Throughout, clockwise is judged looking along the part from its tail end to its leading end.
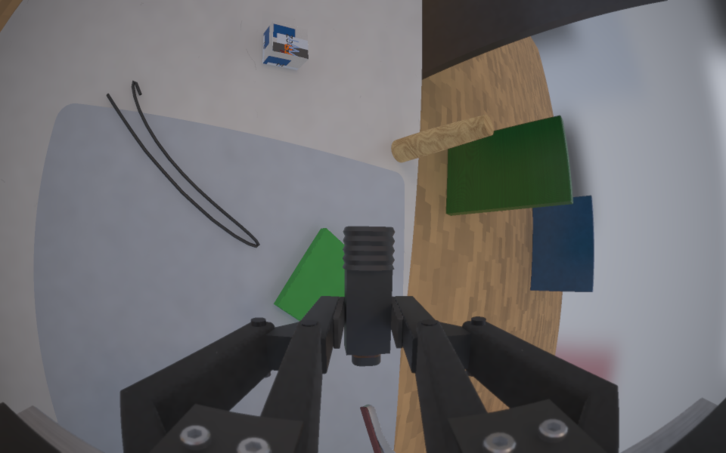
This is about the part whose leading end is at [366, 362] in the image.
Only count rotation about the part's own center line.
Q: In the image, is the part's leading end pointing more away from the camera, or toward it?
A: away
